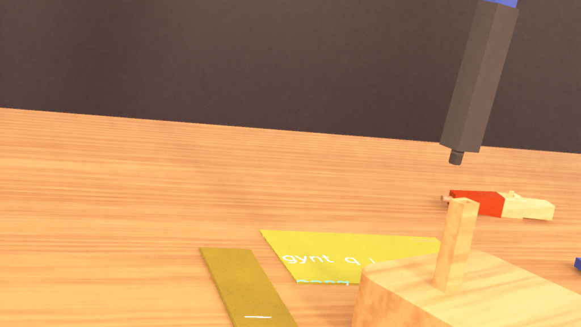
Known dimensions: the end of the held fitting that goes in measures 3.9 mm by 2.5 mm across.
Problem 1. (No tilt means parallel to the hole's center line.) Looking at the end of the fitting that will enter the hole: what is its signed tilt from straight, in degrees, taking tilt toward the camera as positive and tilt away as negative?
3°

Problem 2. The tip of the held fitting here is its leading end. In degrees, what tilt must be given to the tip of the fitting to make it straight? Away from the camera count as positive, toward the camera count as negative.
+3°

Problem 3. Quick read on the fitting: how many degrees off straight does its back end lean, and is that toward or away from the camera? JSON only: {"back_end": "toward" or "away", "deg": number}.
{"back_end": "away", "deg": 3}

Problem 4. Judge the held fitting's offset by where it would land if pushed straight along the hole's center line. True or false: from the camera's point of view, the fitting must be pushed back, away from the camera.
False

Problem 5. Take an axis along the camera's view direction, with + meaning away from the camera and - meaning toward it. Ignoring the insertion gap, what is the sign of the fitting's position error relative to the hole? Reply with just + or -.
+

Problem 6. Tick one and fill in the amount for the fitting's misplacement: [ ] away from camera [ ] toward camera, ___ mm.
Away from camera, 6.2 mm

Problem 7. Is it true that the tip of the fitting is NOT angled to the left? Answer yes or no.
no

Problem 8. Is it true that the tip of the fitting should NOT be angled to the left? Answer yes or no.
yes

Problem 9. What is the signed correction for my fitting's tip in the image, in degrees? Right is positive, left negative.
3°

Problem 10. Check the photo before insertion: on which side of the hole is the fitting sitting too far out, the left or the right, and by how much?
The left, 5.2 mm
